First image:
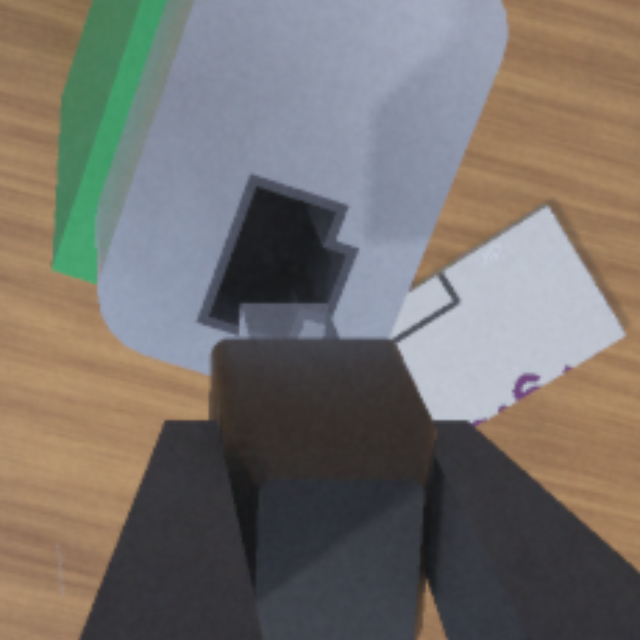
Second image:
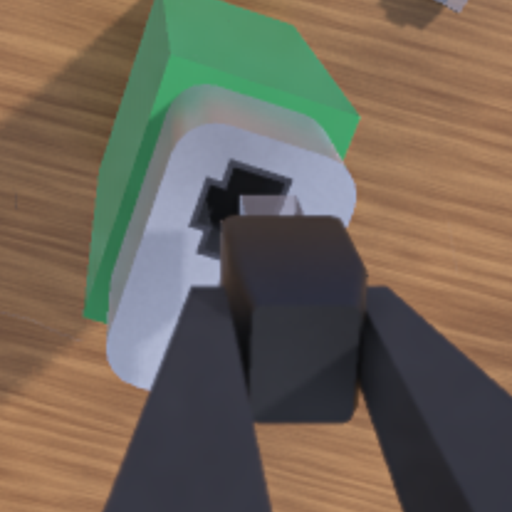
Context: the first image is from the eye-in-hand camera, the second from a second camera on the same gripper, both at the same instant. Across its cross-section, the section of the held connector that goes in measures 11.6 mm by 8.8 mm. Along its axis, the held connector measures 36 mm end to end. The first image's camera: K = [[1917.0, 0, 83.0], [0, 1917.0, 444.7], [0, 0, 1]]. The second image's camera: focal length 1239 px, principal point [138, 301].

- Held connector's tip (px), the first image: [280, 373]
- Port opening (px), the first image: [271, 264]
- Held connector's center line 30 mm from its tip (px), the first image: [325, 529]
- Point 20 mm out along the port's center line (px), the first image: [295, 336]
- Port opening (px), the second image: [243, 216]
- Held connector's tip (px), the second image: [266, 240]
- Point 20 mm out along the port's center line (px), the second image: [256, 266]
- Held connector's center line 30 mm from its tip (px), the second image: [295, 338]
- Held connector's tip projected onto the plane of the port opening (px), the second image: [252, 194]
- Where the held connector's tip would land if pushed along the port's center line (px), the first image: [258, 299]
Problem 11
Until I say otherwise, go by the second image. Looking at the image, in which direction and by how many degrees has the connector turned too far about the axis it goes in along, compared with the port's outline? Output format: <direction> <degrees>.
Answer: counterclockwise 18
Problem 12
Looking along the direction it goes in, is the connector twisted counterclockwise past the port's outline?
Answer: Yes.
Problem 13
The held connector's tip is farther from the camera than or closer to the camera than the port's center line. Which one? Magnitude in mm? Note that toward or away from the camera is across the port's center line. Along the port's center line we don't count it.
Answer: Closer, 2.7 mm
